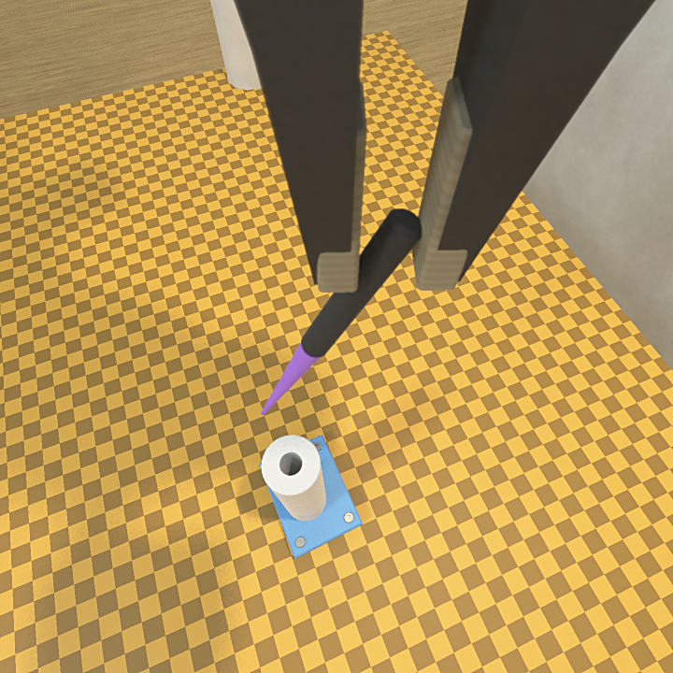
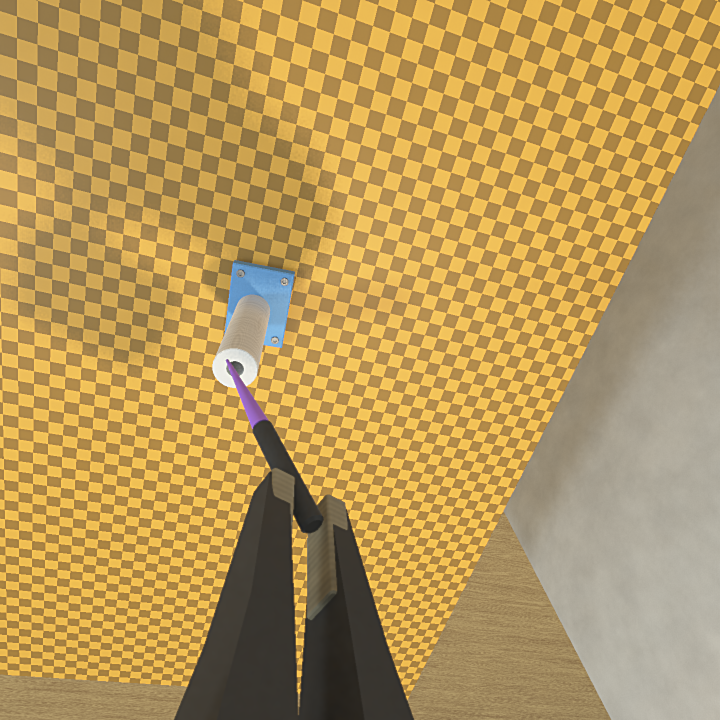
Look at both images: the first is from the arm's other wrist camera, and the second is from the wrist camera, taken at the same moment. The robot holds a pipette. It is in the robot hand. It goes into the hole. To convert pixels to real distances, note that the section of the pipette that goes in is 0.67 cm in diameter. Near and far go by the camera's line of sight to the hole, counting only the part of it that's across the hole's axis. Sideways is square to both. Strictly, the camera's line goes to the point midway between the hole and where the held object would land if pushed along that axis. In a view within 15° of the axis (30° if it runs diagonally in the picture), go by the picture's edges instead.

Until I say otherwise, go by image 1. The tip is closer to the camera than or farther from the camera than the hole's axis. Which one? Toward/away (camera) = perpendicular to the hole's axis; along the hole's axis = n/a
Farther

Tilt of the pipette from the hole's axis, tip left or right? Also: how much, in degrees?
Left, 25°
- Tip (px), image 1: [262, 413]
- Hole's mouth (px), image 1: [290, 463]
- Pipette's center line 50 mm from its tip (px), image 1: [319, 337]
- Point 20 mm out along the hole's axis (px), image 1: [284, 450]
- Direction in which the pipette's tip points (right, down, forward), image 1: [-0.42, 0.52, 0.75]
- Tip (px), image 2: [227, 360]
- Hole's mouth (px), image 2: [235, 368]
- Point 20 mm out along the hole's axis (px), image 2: [228, 388]
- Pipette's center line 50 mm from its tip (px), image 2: [265, 434]
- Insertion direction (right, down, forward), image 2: [-0.10, -0.42, 0.90]
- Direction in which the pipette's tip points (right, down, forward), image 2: [-0.48, -0.53, 0.70]
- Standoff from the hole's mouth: 20.9 mm
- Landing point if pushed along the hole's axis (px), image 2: [233, 341]
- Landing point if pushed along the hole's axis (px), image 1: [271, 431]

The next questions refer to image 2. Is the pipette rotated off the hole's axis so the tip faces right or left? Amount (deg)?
Left, 25°
